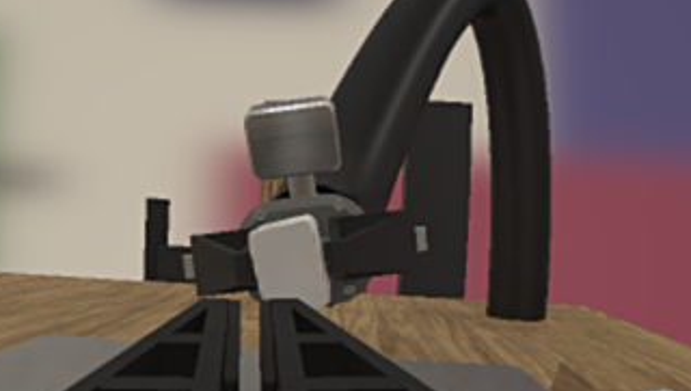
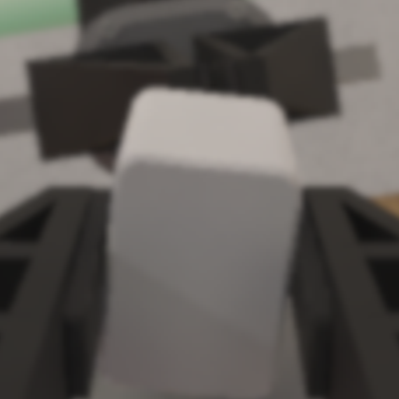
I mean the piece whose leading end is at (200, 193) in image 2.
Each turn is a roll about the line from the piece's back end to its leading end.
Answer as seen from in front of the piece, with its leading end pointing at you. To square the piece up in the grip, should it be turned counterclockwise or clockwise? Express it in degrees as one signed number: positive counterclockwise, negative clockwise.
-6
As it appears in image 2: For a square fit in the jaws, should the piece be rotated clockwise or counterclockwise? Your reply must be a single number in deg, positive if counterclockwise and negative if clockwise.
+6
